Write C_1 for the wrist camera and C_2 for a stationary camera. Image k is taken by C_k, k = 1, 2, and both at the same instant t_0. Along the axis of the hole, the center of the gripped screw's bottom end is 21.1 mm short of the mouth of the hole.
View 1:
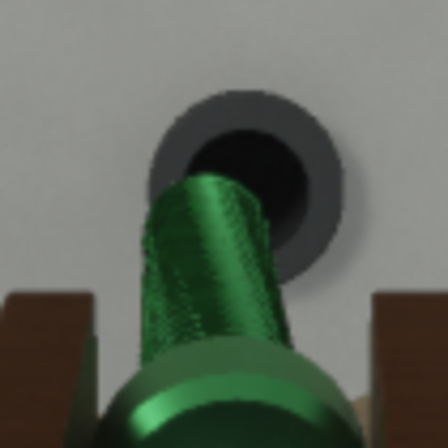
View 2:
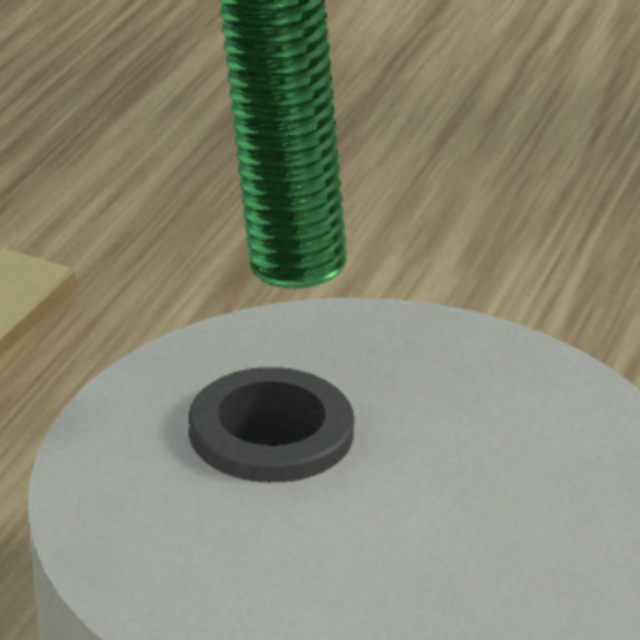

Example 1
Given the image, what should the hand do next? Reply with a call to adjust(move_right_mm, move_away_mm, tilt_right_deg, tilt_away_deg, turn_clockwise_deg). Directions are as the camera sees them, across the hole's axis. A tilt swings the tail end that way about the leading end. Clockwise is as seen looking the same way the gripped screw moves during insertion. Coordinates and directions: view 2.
adjust(-3.0, -1.5, 6, -1, 0)
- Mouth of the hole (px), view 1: x=245, y=193
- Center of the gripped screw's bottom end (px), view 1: x=204, y=234
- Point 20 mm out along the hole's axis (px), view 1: x=240, y=236
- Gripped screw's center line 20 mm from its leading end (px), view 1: x=211, y=304
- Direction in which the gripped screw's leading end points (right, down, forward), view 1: [-0.08, -0.11, 0.99]
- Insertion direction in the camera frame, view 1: [0.00, -0.04, 1.00]
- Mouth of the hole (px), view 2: x=271, y=413
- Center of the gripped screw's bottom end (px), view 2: x=298, y=264
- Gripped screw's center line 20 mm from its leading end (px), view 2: x=283, y=113
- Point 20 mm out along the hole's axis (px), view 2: x=273, y=278
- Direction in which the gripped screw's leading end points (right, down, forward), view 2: [0.03, 0.79, 0.62]
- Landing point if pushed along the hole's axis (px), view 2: x=295, y=406
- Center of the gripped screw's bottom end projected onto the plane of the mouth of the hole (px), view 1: x=213, y=189
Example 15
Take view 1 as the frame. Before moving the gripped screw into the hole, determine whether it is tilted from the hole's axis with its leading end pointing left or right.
Left
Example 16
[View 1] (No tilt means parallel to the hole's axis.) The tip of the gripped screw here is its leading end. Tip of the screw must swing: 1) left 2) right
2
